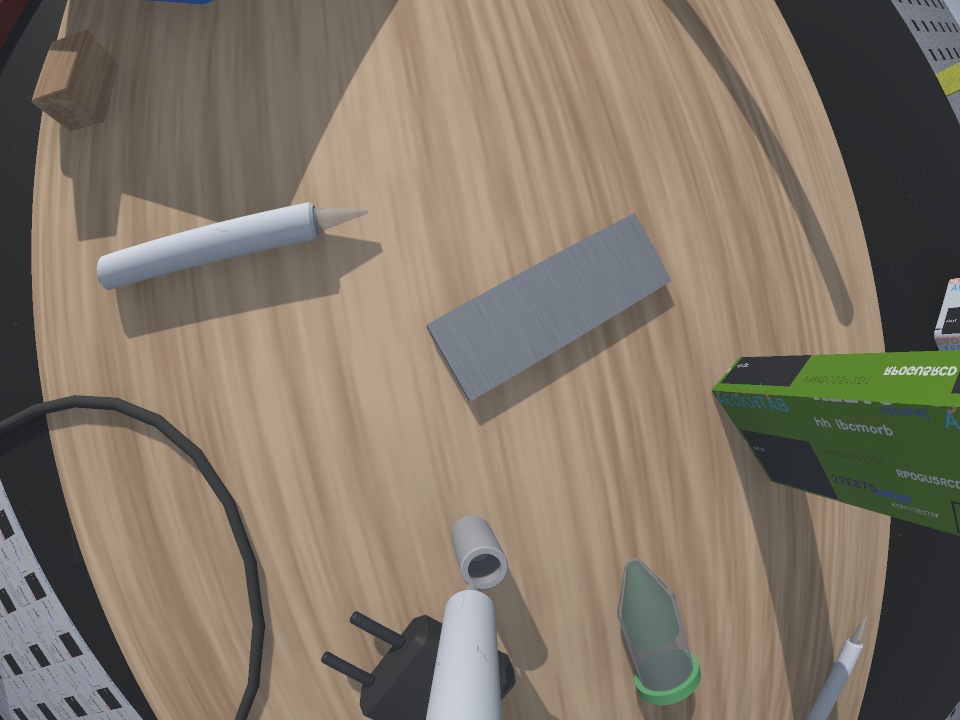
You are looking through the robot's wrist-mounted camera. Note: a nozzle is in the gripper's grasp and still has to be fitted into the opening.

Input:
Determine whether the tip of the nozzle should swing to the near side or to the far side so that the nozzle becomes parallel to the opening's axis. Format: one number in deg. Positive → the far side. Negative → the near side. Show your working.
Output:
Tip at [471, 584]
50 mm back along its center line: [465, 696]
If it were straight, that would be at [511, 705]
The difference has a component of 20.2 px to the near side
At about 4.3 px/mm, that's 20.2 / 4.3 = 4.7 mm
Its rear end leans asin(4.7 / 50) = 5° that way, so its tip points to the far side
So: -5

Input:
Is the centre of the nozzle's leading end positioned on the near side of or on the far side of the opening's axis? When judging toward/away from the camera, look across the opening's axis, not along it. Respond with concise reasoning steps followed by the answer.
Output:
Tip at [471, 584], opening at [484, 568]
Gap along the axis ≈ 0.3 mm
Pushed straight in, it lands at [471, 584]
Its miss has a component of 10.5 px to the far side
Scale that way ≈ 3.38 px/mm
Offset = 10.5 / 3.38 = 3.1 mm
So: Far side

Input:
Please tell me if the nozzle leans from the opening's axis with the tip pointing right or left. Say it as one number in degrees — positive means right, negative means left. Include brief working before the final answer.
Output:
Tip at [471, 584]
50 mm back along its center line: [465, 696]
If it were straight, that would be at [511, 705]
The difference has a component of 38.7 px left
At about 6.06 px/mm, that's 38.7 / 6.06 = 6.4 mm
Its rear end leans asin(6.4 / 50) = 7° that way, so its tip points right
So: 7

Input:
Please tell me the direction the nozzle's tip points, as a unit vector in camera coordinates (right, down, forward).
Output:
[0.00, 0.07, 1.00]
